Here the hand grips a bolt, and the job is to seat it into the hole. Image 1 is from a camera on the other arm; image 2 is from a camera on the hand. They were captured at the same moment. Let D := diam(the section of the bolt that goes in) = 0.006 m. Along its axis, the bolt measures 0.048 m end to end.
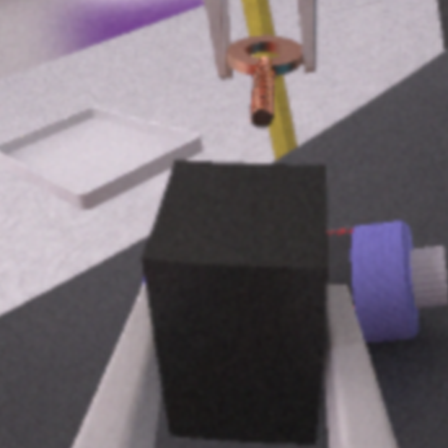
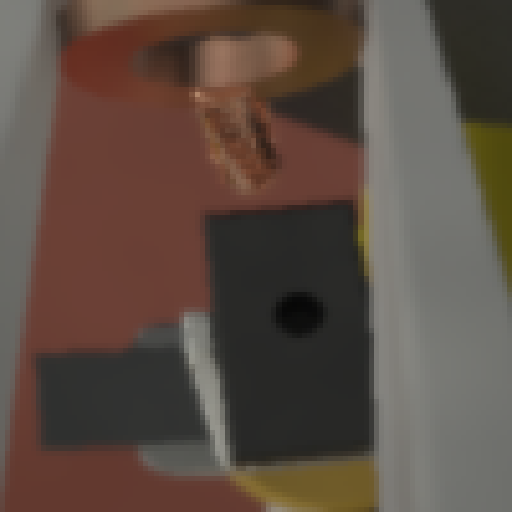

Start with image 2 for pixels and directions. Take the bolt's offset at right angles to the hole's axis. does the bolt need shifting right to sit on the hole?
yes
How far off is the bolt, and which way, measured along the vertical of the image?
6.1 mm toward the top
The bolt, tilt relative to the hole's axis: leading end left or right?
right
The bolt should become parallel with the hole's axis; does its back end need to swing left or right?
right
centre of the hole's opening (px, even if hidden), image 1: (258, 265)
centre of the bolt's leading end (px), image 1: (261, 118)
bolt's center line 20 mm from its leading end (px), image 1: (263, 81)
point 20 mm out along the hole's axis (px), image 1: (266, 193)
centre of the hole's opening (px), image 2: (299, 313)
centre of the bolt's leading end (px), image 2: (249, 165)
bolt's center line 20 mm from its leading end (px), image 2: (232, 107)
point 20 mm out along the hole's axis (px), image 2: (298, 291)
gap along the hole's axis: 60.1 mm
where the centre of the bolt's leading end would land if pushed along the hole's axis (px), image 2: (266, 271)
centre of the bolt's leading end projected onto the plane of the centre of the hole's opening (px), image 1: (236, 294)
